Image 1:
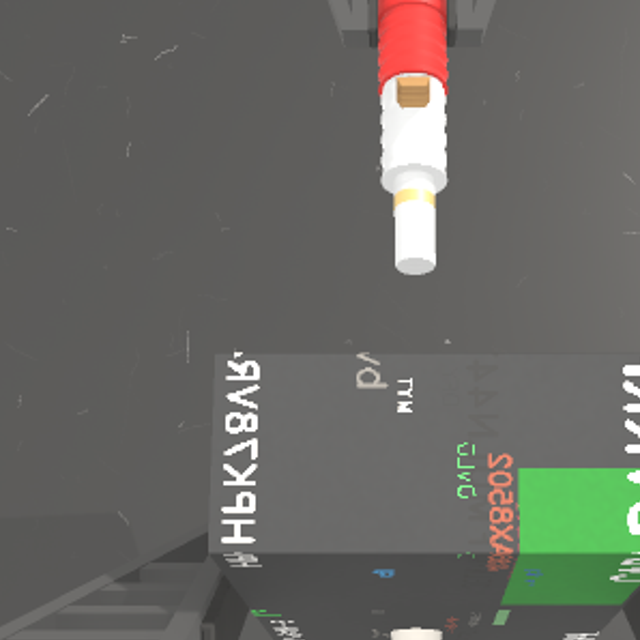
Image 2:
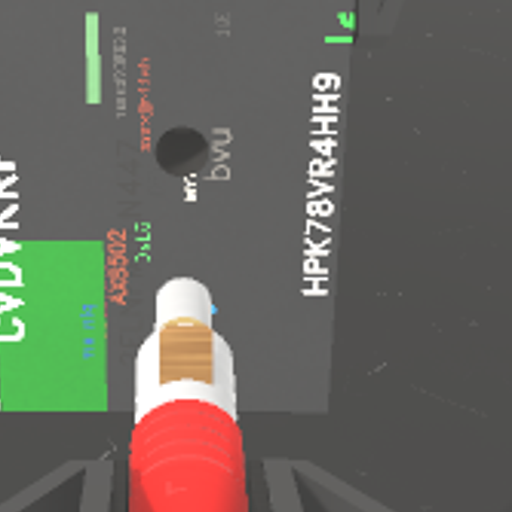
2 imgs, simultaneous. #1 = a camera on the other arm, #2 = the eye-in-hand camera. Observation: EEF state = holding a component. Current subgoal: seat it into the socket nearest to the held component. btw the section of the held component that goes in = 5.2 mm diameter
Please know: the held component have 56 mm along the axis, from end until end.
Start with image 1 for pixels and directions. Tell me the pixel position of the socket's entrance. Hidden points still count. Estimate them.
(416, 486)

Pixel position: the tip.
(415, 266)

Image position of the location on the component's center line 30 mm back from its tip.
(412, 55)

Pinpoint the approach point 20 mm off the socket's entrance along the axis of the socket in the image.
(416, 330)

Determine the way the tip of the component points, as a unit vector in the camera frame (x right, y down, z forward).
[0.01, 0.98, -0.21]

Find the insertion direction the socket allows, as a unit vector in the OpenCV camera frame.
[0.00, 0.98, -0.21]

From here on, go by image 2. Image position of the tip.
(183, 301)

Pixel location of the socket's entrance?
(182, 152)

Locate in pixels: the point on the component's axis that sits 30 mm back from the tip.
(187, 481)

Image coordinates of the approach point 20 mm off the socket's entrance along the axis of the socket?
(182, 236)

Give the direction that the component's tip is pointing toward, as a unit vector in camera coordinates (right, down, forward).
[-0.01, -0.59, 0.81]

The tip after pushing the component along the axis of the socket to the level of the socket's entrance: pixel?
(183, 169)

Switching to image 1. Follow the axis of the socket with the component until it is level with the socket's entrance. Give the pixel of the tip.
(415, 491)

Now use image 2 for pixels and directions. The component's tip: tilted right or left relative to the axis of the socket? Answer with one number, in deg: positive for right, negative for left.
-1

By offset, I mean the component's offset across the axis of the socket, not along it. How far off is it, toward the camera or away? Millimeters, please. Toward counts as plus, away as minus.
-2.0 mm

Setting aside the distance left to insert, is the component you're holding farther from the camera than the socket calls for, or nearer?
Farther

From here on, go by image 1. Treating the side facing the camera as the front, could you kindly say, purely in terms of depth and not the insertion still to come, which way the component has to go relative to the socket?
Toward the front

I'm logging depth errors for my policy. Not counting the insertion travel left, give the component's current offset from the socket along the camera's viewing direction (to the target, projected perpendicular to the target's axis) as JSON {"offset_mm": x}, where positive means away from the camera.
{"offset_mm": 2.0}

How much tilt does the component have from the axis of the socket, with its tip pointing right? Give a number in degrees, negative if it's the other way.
1
